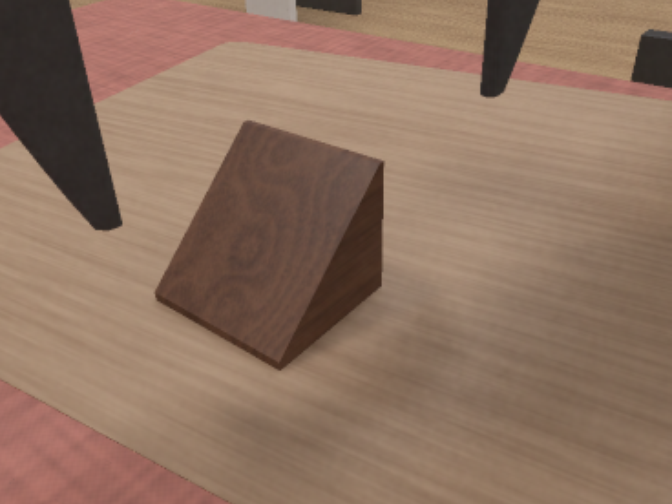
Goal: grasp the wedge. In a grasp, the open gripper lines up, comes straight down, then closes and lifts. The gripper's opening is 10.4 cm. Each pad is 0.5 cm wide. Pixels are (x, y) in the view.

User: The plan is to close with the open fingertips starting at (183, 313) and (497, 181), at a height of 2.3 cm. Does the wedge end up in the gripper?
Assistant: No
